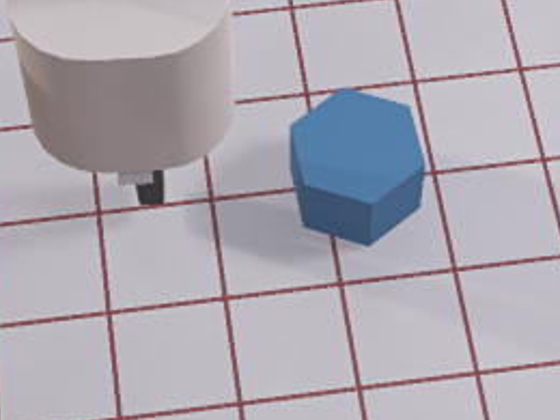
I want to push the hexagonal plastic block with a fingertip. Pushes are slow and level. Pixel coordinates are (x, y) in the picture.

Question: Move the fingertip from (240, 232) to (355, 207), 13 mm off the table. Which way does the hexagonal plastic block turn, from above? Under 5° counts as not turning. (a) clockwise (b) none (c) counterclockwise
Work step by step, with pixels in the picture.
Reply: In the picture, it goes mostly right.
The center of mass is at (356, 166).
The push's line passes below the center of mass.
Pushing right, below the center of mass, turns it counterclockwise.
Answer: c
